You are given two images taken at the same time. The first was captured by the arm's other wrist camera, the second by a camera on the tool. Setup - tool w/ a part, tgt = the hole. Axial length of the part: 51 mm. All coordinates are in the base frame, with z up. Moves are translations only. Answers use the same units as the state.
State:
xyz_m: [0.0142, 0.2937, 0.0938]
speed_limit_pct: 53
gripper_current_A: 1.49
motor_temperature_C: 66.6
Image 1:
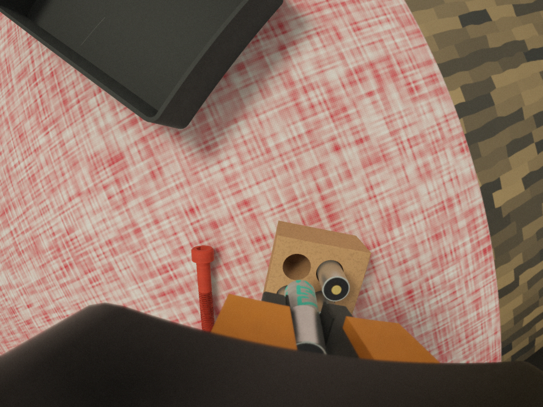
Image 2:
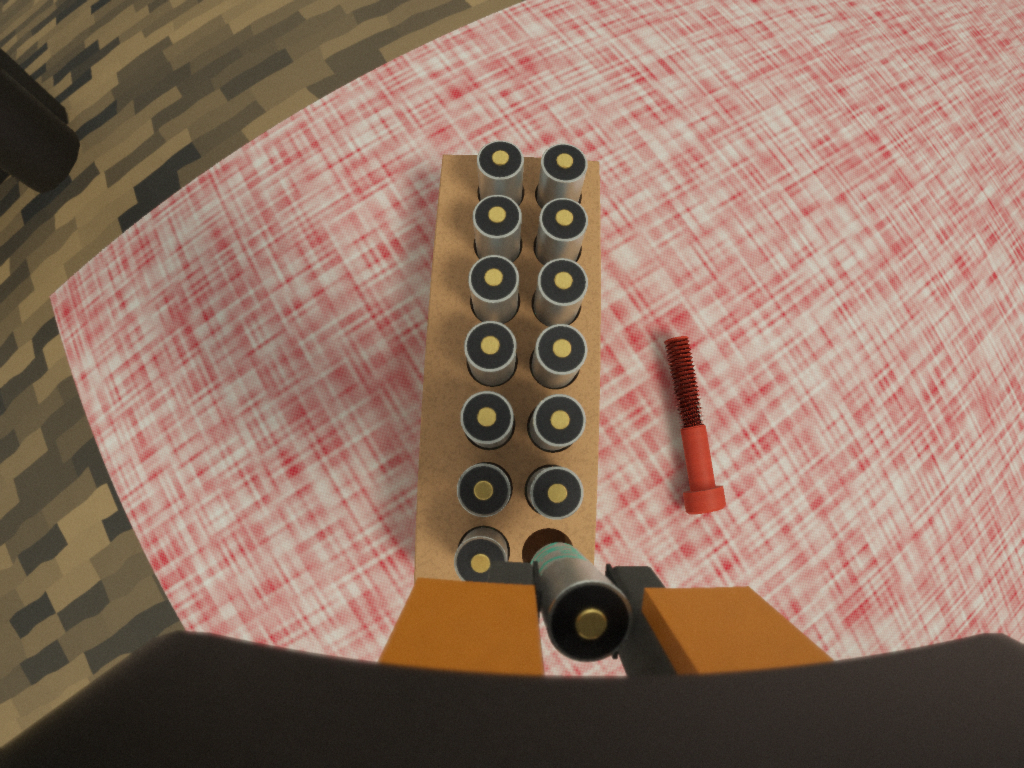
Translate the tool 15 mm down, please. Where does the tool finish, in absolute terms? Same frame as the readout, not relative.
[0.0142, 0.2937, 0.0788]
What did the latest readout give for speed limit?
53%
